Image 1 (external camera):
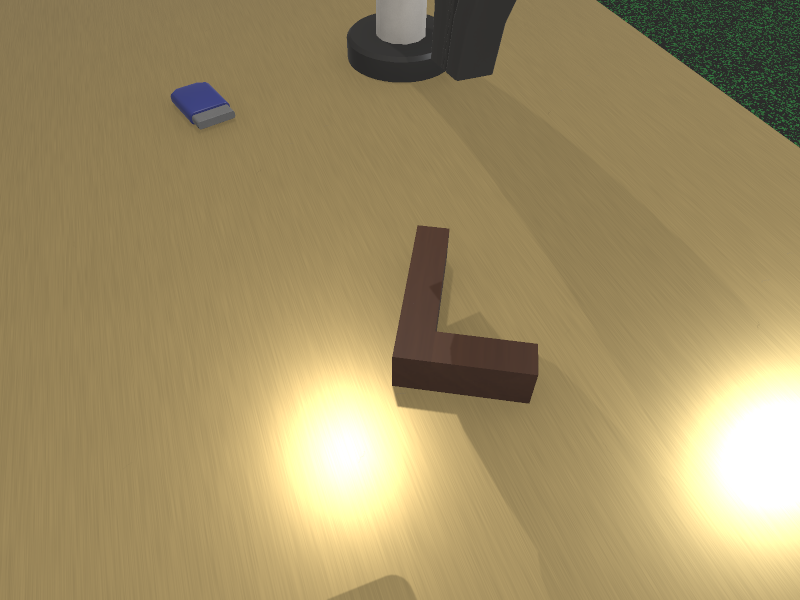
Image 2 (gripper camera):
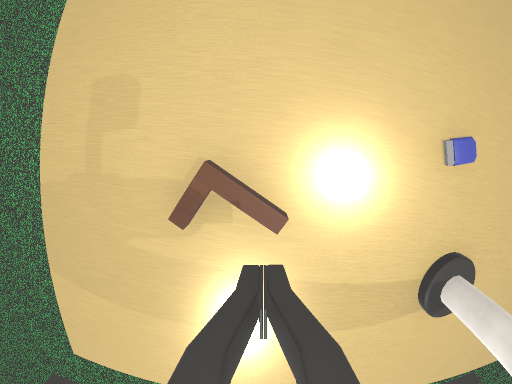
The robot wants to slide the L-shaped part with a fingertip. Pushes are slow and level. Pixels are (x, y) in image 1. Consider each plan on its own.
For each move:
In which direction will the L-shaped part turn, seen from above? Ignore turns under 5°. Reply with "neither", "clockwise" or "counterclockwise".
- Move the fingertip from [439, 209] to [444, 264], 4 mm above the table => neither
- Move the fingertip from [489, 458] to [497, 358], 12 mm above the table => counterclockwise
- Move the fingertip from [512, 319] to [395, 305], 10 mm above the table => counterclockwise
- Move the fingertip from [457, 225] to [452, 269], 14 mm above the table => neither
